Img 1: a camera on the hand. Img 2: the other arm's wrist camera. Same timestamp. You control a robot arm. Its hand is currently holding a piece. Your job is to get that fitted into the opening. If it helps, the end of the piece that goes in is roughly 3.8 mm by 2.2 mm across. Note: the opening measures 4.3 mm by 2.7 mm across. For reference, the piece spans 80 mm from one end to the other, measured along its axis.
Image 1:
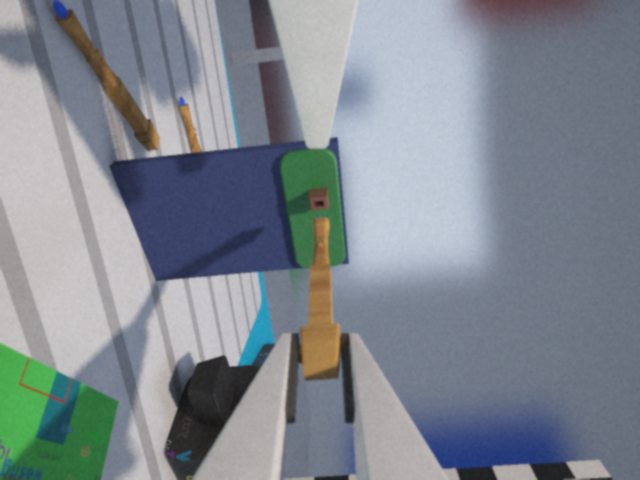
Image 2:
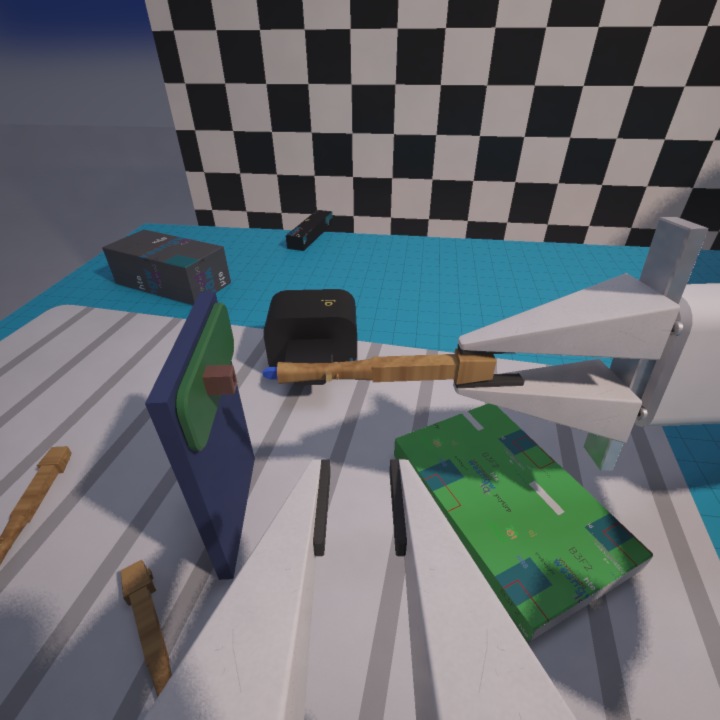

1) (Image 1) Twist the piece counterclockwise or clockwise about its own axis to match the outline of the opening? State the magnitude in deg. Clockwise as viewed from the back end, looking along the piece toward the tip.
Unclear from this view: somewhere between 25° clockwise and 5° counterclockwise. I'd look again from closer, or from another side.
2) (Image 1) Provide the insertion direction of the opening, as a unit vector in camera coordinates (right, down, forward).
[0.00, -0.53, 0.85]
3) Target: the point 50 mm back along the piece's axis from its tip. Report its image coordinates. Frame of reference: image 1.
(320, 295)
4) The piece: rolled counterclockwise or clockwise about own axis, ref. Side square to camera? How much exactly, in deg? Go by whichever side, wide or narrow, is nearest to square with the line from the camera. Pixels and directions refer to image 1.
Hard to tell from this view: probably between 14° clockwise and 16° counterclockwise. I'd look again from closer, or from another side.
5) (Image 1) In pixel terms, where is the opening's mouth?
(318, 203)
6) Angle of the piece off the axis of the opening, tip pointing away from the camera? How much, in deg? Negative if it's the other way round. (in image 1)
0
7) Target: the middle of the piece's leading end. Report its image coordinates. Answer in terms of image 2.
(262, 373)
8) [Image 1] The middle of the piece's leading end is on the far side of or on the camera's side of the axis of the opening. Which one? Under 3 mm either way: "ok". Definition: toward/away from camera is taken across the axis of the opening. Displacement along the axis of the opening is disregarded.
ok
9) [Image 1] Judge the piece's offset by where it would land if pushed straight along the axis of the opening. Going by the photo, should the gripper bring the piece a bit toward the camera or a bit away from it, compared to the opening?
A bit toward the camera, 1.6 mm.
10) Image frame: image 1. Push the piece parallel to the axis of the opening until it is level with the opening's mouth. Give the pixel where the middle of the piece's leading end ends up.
(320, 207)
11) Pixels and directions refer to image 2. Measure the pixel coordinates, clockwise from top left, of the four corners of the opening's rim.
(233, 372), (236, 381), (234, 386), (232, 377)
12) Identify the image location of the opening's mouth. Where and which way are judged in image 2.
(234, 379)
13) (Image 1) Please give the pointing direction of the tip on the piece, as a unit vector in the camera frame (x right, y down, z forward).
[0.00, -0.53, 0.85]
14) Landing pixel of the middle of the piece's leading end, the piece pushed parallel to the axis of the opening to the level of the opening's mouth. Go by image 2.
(234, 374)
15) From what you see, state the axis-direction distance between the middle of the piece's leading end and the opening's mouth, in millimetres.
9.5 mm
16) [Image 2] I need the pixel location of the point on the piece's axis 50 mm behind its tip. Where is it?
(407, 368)
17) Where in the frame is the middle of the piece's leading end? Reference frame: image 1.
(320, 217)
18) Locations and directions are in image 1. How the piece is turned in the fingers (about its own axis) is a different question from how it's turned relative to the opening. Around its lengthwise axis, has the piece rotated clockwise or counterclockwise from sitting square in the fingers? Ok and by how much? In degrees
Hard to tell from this view: probably between 6° clockwise and 24° counterclockwise. I'd look again from closer, or from another side.
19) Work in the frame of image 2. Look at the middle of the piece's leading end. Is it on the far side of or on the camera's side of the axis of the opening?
Far side
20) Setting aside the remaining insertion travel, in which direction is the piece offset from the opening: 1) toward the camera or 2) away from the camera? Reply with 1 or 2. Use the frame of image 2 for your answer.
2
